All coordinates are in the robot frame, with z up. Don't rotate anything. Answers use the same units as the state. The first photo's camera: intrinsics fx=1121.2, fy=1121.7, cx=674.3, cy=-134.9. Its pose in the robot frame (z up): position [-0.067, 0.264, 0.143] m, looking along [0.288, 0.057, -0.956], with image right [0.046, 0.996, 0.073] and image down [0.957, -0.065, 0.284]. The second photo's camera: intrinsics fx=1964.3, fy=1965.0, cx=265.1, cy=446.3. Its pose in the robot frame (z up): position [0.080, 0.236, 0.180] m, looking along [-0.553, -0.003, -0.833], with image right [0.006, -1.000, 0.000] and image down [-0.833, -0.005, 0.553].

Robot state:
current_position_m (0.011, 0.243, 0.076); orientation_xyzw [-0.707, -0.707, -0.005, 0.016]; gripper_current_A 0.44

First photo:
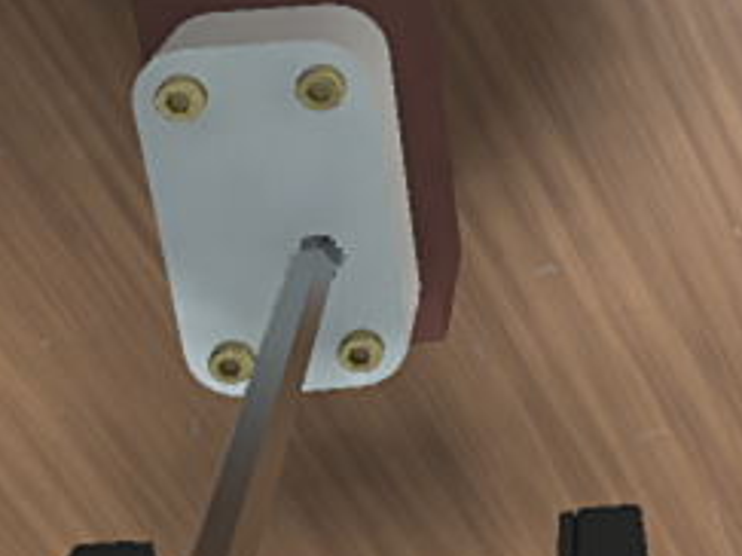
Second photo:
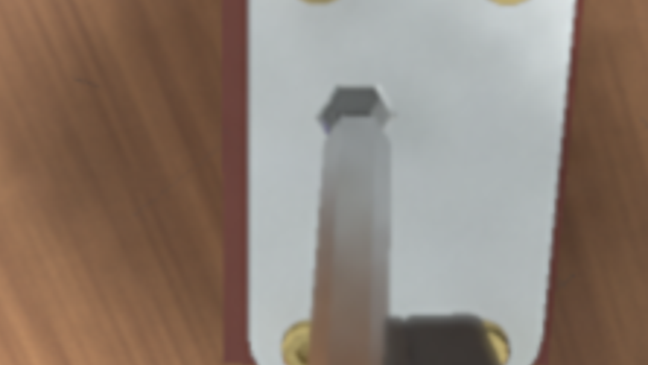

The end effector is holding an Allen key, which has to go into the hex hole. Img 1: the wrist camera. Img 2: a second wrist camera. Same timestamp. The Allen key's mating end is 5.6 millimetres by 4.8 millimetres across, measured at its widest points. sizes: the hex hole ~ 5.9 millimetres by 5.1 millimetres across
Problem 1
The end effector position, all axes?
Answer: (0.011, 0.243, 0.076)
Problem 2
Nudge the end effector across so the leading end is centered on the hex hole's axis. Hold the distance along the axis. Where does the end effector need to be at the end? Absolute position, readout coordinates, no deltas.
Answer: (0.012, 0.243, 0.076)
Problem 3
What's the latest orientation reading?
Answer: [-0.707, -0.707, -0.005, 0.016]
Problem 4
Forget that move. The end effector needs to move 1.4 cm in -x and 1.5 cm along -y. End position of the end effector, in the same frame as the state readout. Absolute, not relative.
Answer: (-0.003, 0.228, 0.076)
